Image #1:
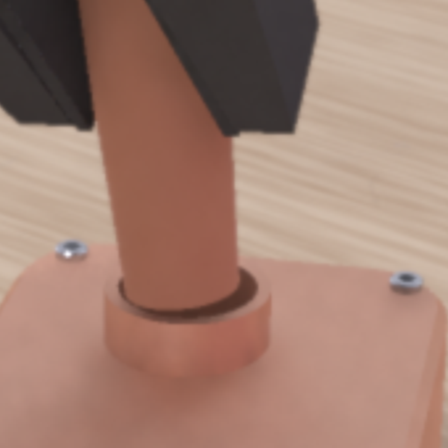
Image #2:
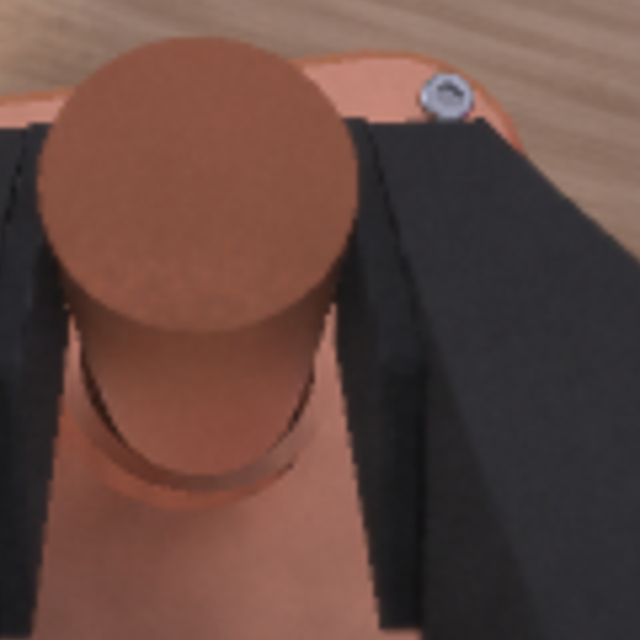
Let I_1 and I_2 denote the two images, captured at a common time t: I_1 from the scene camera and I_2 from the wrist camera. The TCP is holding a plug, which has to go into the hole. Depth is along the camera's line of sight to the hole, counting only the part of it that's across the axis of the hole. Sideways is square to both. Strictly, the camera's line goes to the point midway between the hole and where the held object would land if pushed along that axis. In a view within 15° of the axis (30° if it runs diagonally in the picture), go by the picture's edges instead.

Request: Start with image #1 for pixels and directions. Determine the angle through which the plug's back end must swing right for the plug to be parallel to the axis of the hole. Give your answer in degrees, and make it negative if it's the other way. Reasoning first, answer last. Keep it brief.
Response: Tip at (182, 286)
30 mm back along its center line: (154, 25)
If it were straight, that would be at (185, 29)
The difference has a component of 31.8 px left
At about 9.51 px/mm, that's 31.8 / 9.51 = 3.3 mm
Its back end leans asin(3.3 / 30) = 6° that way, so its tip points right
Answer: 6
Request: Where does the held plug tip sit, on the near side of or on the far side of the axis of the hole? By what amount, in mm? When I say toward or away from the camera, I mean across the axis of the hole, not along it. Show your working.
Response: Image #1: tip at (182, 286), hole at (188, 286)
Image #2: tip at (201, 383), hole at (198, 358)
Let g be the gap along the axis, d the offset away from image #1's camera, and s the offset to the right in image #1
s ≈ -0.6 mm
In image #1 it looks 0.0 mm out along the axis: 0.9 g + 0.45 d = 0.0
In image #2 it looks 0.9 mm across the axis (right is positive): -0.73 d + 0.68 s = 0.9
Solving: g = 0.9 mm, d = -1.8 mm
Answer: 1.8 mm to the near side
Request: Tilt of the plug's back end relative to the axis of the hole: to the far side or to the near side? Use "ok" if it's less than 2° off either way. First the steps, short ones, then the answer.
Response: If it were straight, the plug would be seen about 64° from end-on
It's seen about 67° from end-on
Its back end leans 67 - 64 = 3° to the far side, so its tip points to the near side
Answer: Far side
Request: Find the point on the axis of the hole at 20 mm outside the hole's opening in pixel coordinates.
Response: (190, 119)
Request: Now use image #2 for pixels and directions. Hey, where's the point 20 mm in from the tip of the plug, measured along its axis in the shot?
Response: (200, 299)
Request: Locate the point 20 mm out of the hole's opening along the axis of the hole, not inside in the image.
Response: (240, 275)
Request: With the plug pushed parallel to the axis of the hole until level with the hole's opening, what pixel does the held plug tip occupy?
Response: (200, 386)
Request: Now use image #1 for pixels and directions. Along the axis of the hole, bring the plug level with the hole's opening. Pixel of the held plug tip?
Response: (182, 293)
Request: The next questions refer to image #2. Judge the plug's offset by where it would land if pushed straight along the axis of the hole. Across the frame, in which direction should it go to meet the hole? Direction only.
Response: left
